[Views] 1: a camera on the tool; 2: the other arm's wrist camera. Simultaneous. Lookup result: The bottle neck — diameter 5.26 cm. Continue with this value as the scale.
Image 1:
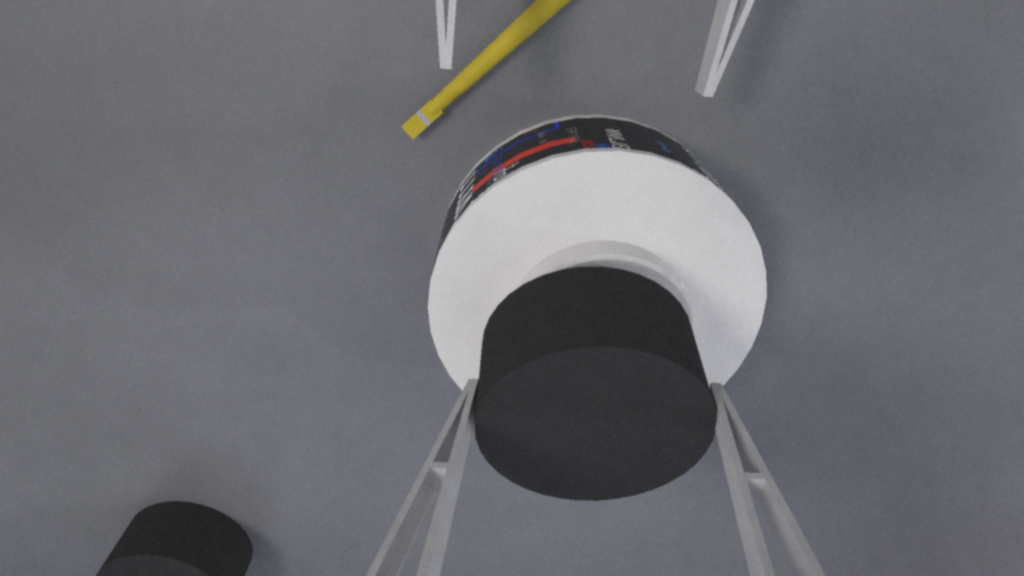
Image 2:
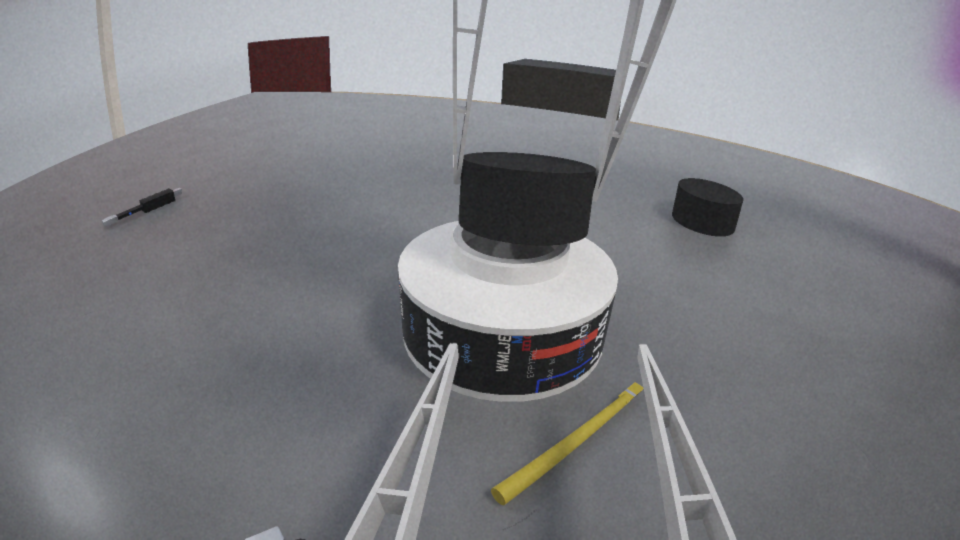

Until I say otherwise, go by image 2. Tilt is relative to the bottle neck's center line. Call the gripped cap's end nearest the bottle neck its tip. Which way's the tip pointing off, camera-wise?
Toward the camera.
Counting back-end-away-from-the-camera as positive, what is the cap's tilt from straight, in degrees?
10 degrees
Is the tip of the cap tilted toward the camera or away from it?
toward
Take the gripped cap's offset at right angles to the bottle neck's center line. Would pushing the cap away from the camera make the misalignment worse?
No
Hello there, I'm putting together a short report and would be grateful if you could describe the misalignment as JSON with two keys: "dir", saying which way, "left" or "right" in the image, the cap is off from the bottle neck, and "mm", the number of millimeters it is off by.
{"dir": "right", "mm": 5}
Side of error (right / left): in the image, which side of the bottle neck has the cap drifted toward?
Right
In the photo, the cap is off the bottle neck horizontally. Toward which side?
The right side
